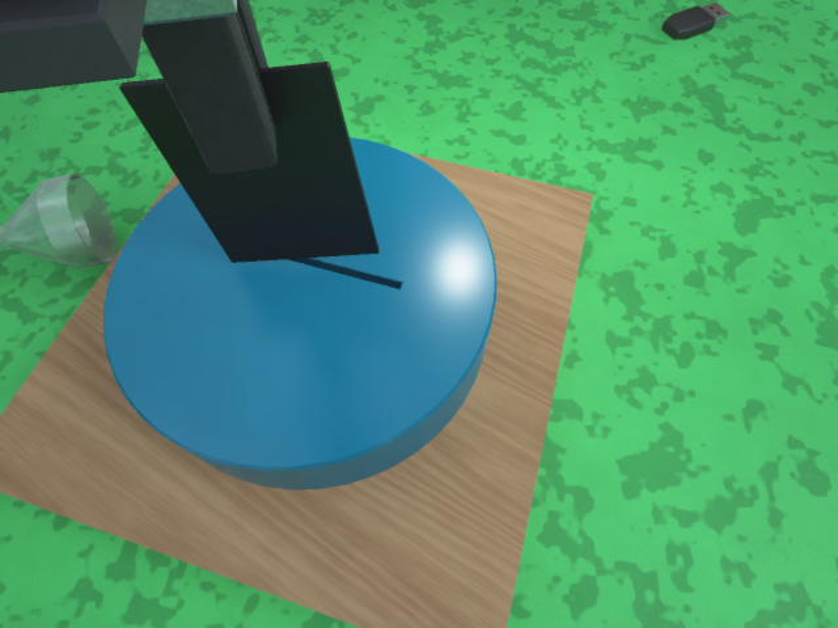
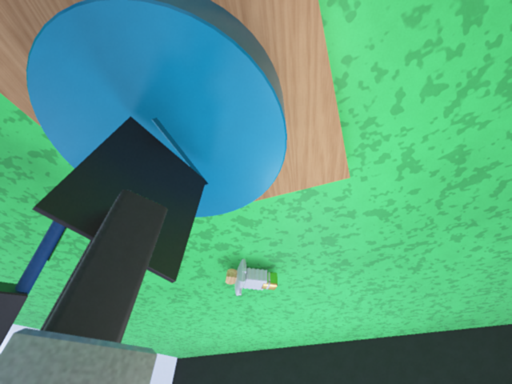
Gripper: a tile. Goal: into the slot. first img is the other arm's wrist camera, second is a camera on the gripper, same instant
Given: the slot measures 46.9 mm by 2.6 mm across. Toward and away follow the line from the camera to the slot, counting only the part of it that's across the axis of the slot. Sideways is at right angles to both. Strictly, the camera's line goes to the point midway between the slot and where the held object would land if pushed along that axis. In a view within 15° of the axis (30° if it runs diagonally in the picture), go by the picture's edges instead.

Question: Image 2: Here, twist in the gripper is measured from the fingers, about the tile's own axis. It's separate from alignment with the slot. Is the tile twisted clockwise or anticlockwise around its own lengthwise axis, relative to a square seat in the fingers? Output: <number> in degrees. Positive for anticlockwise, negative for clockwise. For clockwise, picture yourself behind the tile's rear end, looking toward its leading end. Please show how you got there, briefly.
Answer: Across its leading end, its midline runs from (129, 117) to (204, 181)
Square in the fingers, that would run from (125, 122) to (209, 177)
So it's rolled about 10° clockwise
Final answer: -10
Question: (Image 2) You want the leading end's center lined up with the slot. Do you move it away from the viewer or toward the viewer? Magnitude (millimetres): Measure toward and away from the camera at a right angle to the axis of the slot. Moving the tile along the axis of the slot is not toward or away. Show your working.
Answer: Image 2: leading end at (170, 152), slot at (183, 155)
Image 1: leading end at (304, 256), slot at (330, 266)
Let g be the gap along the axis, d the offset away from image 2's camera, and s the offset to the right in image 2
s ≈ -6.4 mm
In image 2 it looks 0.6 mm out along the axis: 0.68 g + 0.74 d + 0.03 s = 0.6
In image 1 it looks 5.2 mm out along the axis: 0.58 g - 0.82 d + 0.04 s = 5.2
Solving: g = 4.7 mm, d = -3.3 mm
Final answer: 3.3 mm away
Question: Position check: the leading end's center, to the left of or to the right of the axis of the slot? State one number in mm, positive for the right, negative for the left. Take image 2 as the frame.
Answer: -6.4
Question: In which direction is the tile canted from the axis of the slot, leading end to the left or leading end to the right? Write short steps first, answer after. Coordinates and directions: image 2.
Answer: Leading end at (170, 152)
30 mm back along its center line: (148, 190)
If it were straight, that would be at (151, 197)
The difference has a component of 4.7 px to the left
At about 2.64 px/mm, that's 4.7 / 2.64 = 1.8 mm
Its rear end leans asin(1.8 / 30) = 3° that way, so its leading end points to the right
Final answer: right
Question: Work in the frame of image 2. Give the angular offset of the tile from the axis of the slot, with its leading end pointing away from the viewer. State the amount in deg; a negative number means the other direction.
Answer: 7
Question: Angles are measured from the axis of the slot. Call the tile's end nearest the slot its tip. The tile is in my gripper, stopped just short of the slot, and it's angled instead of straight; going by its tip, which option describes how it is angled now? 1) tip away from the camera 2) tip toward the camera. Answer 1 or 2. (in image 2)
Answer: 1
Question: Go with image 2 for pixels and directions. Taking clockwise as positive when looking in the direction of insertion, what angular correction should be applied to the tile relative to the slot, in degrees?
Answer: 17°
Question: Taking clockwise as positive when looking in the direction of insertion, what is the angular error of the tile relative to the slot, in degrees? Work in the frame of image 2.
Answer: -17°
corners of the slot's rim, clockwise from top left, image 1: (264, 246), (402, 282), (399, 288), (261, 252)
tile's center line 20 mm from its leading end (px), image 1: (283, 209)
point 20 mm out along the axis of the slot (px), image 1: (318, 227)
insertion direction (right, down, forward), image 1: [0.01, 0.48, 0.88]
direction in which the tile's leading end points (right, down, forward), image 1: [0.11, 0.56, 0.82]
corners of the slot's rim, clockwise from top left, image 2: (151, 119), (156, 117), (208, 184), (204, 185)
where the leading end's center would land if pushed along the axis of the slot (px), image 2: (173, 146)
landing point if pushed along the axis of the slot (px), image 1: (307, 264)
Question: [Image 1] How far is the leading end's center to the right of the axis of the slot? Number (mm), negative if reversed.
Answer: -6.5
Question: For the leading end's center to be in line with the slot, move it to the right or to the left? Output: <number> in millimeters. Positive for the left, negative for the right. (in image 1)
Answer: -6.5
